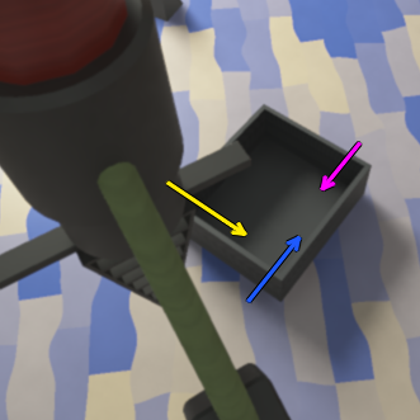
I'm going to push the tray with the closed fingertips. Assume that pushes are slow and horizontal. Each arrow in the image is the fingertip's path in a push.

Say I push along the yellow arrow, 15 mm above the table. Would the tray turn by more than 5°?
Yes.
